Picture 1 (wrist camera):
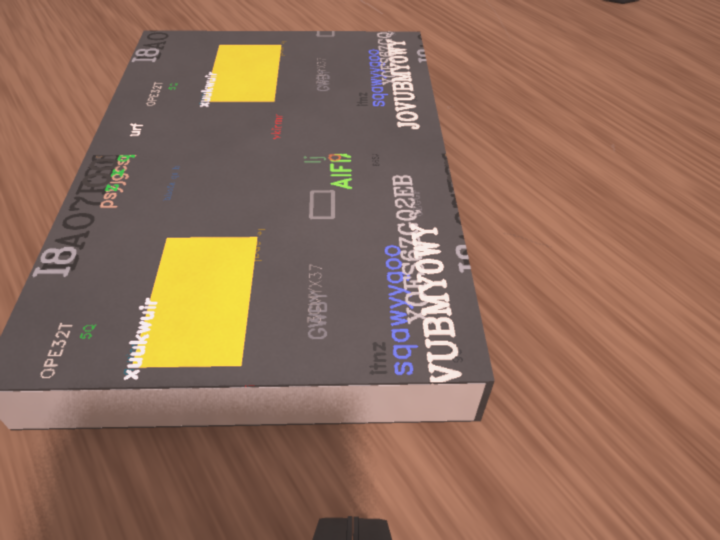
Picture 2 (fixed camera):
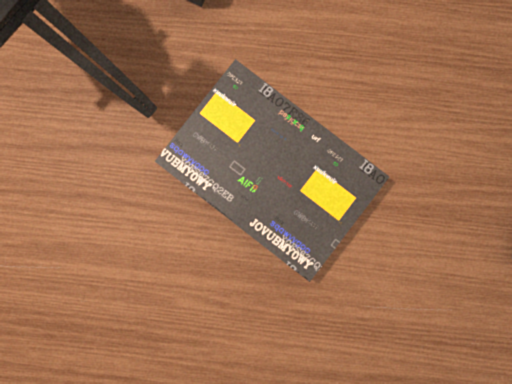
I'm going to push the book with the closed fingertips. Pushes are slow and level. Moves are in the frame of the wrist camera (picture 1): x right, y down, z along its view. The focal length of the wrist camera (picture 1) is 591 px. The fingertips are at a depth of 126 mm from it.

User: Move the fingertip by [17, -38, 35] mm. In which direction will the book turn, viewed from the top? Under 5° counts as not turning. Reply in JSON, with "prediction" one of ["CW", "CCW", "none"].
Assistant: {"prediction": "CCW"}

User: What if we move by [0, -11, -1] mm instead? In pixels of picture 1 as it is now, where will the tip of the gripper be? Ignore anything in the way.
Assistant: [352, 479]

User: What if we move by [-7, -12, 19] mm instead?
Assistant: [325, 445]
